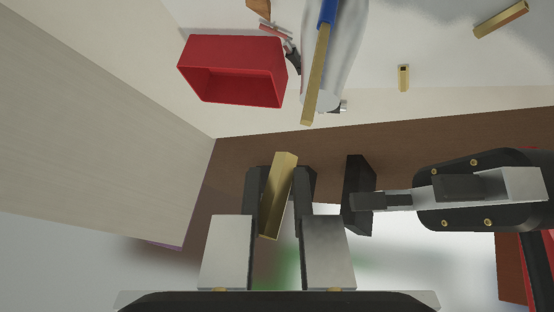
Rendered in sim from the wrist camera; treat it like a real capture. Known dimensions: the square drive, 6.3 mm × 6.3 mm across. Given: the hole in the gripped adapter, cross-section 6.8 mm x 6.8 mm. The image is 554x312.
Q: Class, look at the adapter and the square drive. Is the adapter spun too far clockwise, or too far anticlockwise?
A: anticlockwise

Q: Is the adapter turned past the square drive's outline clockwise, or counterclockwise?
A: counterclockwise

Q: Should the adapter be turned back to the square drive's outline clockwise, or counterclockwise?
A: clockwise

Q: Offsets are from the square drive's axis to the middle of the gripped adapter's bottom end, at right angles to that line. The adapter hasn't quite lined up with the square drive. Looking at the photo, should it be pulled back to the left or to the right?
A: It should be pulled back to the right.

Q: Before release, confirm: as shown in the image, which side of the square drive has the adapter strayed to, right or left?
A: Left

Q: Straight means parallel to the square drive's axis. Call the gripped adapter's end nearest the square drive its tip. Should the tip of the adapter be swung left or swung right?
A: It should be swung left.

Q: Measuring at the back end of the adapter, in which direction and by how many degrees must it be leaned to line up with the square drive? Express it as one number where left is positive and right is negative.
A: -3°
